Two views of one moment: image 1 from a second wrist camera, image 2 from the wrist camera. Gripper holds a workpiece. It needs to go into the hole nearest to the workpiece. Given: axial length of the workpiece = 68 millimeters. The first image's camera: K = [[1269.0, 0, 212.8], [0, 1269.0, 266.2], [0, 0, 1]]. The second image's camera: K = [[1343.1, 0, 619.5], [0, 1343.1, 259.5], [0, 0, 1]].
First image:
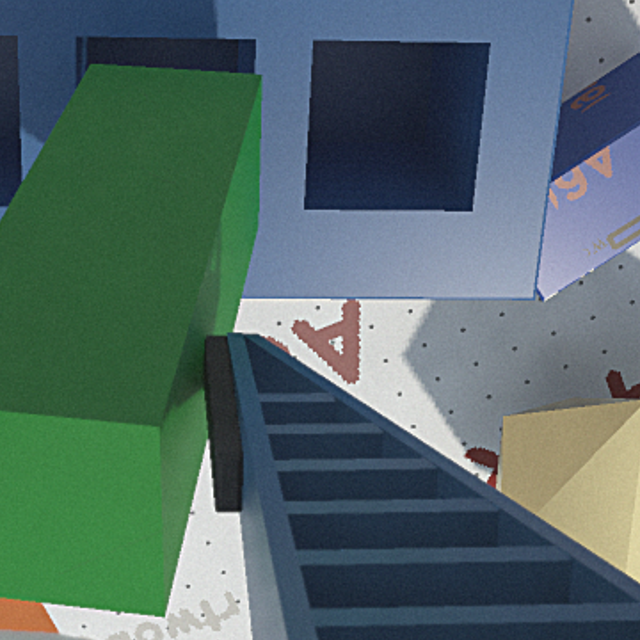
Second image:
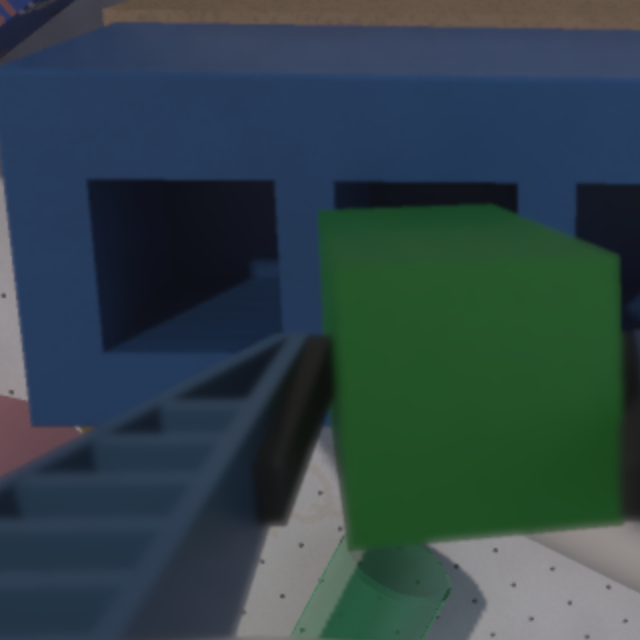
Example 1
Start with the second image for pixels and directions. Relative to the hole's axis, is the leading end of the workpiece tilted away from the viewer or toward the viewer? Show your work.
Leading end at [409, 293]
50 mm back along its center line: [456, 360]
If it were straight, that would be at [352, 463]
The difference has a component of 120.4 px toward the viewer
At about 10.16 px/mm, that's 120.4 / 10.16 = 11.9 mm
Its rear end leans asin(11.9 / 50) = 14° that way, so its leading end points away from the viewer
Final answer: away
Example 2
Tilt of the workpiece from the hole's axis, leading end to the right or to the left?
left
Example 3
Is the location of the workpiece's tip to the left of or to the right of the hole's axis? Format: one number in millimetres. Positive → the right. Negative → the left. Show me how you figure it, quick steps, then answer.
Leading end at [409, 293], hole at [427, 269]
Gap along the axis ≈ 10.1 mm
Pushed straight in, it lands at [417, 269]
Its miss has a component of 10.5 px to the left
Scale that way ≈ 7.53 px/mm
Offset = 10.5 / 7.53 = 1.4 mm
Final answer: -1.4
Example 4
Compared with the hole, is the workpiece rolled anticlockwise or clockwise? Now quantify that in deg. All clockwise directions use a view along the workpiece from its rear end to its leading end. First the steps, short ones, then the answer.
Across its leading end, its midline runs from [321, 297] to [494, 288]
Matched to the hole, that would run from [321, 296] to [494, 289]
So it's rolled about 1° anticlockwise
Final answer: 1 degree anticlockwise
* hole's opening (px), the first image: [165, 125]
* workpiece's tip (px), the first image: [177, 146]
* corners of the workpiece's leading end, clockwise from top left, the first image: [90, 63], [262, 74], [258, 225], [99, 212]
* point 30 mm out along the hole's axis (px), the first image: [167, 196]
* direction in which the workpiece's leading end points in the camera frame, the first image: [0.15, -0.53, 0.83]
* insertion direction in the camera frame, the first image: [-0.04, -0.37, 0.93]
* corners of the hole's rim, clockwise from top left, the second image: [333, 181], [518, 182], [518, 354], [340, 353]
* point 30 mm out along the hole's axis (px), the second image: [404, 348]
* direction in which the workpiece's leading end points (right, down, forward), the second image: [-0.24, -0.10, 0.97]
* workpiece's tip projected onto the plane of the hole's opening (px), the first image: [175, 125]
